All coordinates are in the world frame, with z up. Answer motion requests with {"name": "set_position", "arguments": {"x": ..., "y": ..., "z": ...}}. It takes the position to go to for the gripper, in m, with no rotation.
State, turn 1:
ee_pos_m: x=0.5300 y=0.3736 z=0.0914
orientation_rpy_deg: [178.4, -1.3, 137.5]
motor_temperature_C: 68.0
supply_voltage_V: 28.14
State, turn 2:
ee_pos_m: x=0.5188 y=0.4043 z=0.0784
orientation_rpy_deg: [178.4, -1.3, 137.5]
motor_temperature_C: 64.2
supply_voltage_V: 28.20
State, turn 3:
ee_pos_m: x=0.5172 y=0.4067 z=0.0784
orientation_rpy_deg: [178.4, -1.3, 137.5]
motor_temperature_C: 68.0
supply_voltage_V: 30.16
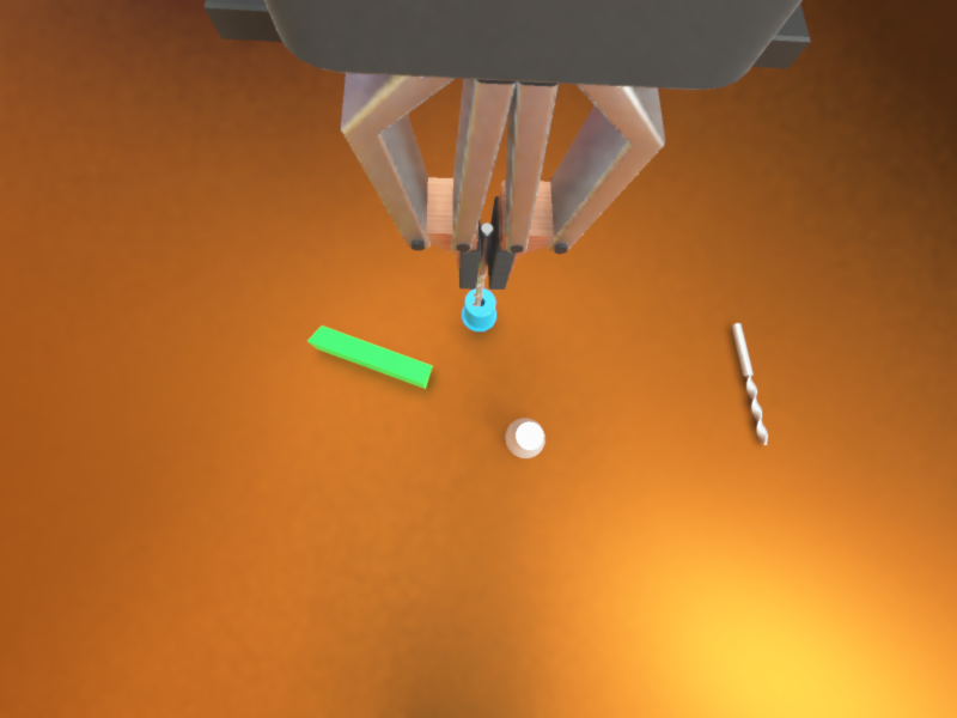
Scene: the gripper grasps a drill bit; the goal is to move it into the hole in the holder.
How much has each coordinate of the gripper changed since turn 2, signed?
x=-0.0016 y=0.0024 z=0.0000
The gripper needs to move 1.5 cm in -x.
{"name": "set_position", "arguments": {"x": 0.5022, "y": 0.4067, "z": 0.0784}}
